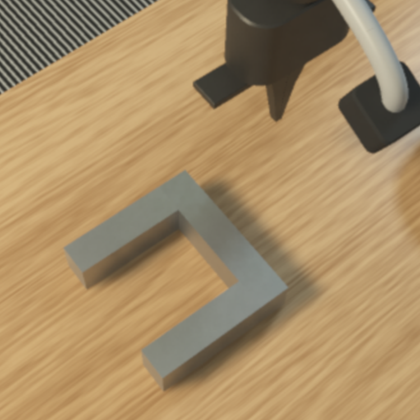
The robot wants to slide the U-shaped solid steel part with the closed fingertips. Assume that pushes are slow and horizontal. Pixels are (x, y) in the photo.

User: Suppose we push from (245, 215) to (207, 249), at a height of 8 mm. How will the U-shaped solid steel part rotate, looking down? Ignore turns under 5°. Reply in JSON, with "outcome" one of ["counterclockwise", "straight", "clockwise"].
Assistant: {"outcome": "straight"}
